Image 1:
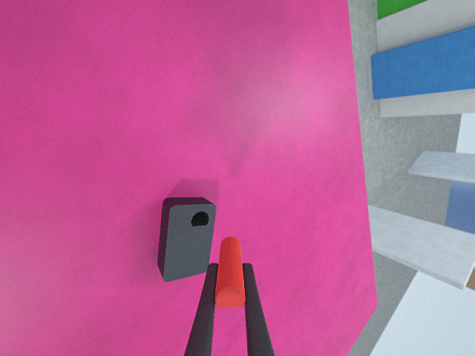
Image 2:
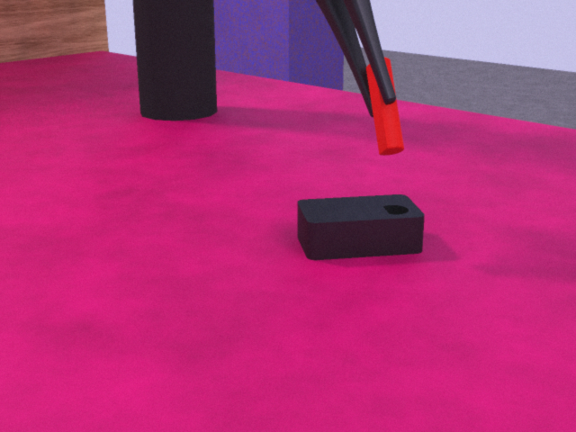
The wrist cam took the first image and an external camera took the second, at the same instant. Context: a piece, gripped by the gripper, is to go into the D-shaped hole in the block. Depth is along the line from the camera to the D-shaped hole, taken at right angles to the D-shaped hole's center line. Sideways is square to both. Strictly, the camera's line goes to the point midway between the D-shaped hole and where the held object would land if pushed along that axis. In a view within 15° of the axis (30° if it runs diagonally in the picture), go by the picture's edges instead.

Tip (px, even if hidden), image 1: [230, 245]
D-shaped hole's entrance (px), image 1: [200, 220]
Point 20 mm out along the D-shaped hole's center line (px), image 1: [210, 229]
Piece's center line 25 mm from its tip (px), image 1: [230, 266]
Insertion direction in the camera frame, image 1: [-0.56, -0.21, 0.80]
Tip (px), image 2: [390, 151]
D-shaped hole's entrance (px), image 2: [394, 209]
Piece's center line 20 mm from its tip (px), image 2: [385, 116]
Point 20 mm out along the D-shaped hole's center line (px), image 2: [395, 176]
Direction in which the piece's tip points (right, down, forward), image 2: [0.12, 0.97, -0.20]
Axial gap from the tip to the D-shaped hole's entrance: 37 mm
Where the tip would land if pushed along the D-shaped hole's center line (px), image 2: [388, 215]
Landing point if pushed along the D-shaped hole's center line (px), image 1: [208, 226]
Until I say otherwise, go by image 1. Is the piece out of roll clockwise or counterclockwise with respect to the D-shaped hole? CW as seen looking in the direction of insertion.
Counterclockwise
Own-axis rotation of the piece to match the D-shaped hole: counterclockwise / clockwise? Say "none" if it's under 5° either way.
Clockwise
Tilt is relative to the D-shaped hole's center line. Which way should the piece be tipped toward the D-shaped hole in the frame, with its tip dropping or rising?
dropping
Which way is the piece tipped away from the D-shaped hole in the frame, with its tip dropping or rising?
rising
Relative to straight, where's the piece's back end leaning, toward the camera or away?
It's leaning toward the camera.
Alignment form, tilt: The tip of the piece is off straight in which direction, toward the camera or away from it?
The tip is off straight by 23.7° away from the camera.
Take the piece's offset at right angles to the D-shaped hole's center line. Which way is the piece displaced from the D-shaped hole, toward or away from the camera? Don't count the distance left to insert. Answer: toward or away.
away
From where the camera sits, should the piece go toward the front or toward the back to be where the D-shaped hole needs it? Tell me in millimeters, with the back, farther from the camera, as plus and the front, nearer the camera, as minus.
-11 mm
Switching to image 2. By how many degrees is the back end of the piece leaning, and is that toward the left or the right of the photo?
10.9°, toward the left.
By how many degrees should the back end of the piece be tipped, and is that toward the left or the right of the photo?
10.9°, toward the right.
